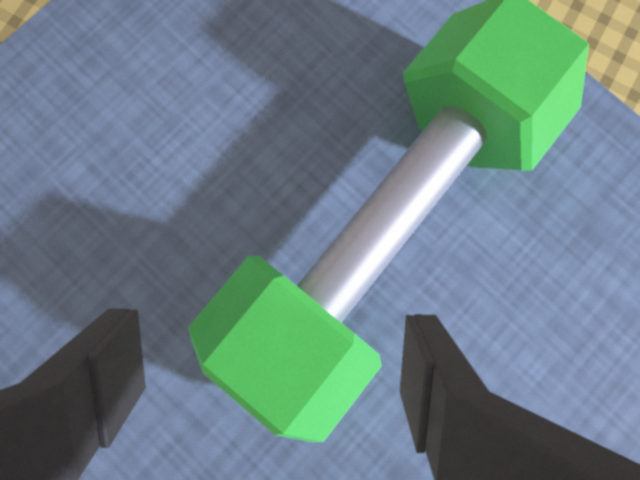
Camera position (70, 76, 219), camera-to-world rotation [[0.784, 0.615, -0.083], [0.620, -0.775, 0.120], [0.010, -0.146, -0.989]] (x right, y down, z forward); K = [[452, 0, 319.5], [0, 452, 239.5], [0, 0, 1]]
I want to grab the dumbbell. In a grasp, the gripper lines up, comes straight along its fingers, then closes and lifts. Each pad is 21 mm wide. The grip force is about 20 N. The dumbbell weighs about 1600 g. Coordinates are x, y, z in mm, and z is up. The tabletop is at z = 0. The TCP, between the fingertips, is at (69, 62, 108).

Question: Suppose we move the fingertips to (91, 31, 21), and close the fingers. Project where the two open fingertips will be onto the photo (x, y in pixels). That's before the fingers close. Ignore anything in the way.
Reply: (212, 424) and (361, 426)

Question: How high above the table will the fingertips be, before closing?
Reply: 21 mm

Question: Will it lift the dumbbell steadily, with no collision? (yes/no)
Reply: no

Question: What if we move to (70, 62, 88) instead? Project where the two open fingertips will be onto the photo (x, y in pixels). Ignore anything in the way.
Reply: (171, 345) and (392, 349)
